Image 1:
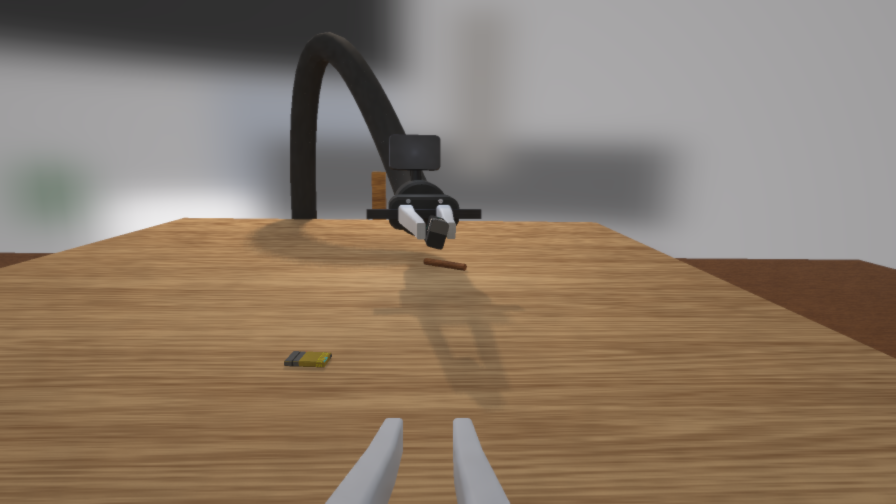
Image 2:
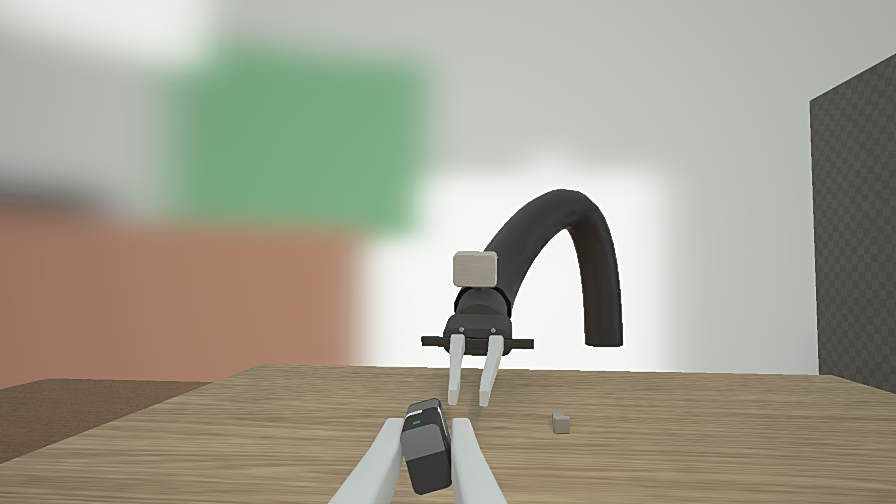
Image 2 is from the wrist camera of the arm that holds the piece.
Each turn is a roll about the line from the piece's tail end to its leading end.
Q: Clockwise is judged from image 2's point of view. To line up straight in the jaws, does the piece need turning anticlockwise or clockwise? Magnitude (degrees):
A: 15.5° clockwise
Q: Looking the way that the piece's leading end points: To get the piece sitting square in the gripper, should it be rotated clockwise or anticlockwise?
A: Clockwise
